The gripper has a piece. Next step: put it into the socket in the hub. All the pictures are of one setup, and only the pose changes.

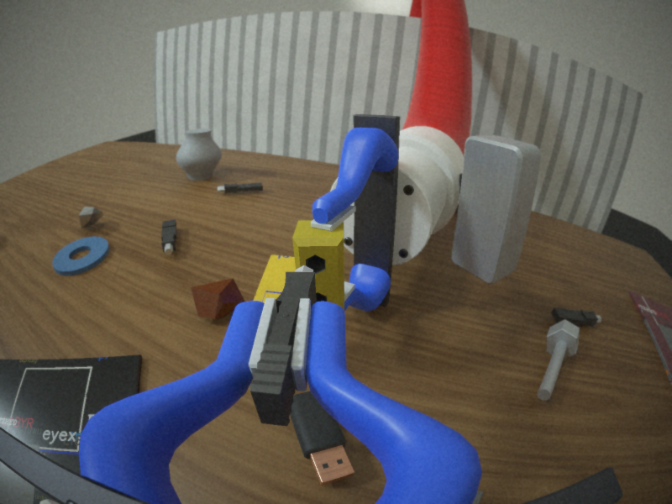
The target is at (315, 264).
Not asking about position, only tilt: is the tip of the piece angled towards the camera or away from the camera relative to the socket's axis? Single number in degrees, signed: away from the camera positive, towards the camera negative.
+2.3
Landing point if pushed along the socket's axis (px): (308, 253)
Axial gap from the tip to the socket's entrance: 12 mm

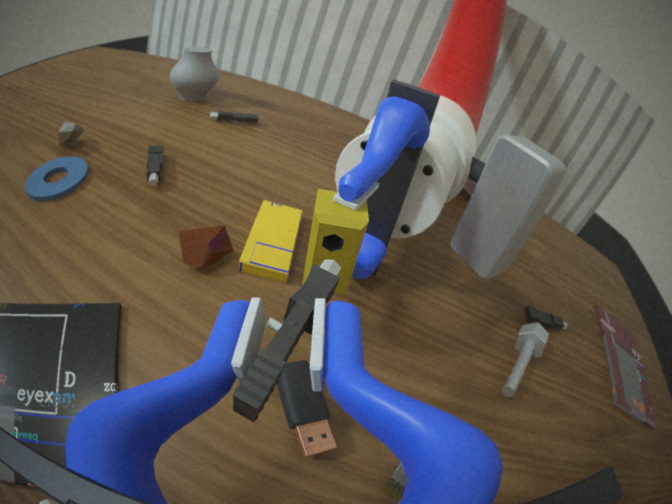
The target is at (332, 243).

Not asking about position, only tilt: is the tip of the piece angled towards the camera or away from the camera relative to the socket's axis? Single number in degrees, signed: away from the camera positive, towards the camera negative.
+3.8
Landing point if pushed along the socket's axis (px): (333, 242)
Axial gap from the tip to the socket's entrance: 11 mm

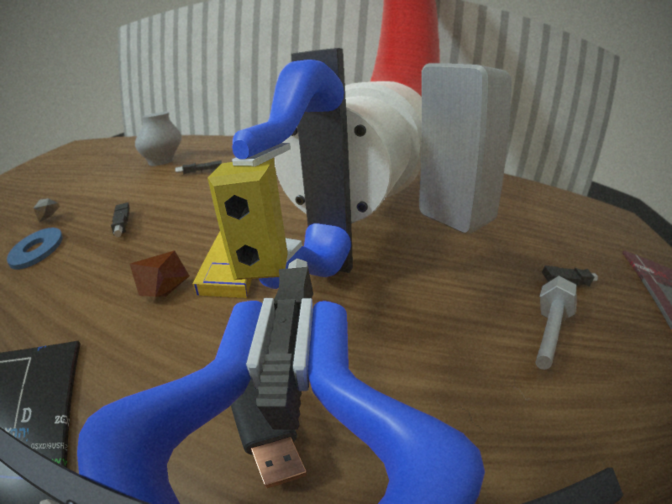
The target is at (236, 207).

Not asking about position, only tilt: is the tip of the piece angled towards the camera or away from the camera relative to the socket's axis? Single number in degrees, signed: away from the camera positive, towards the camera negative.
-3.3
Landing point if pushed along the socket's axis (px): (299, 263)
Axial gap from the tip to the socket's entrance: 1 mm
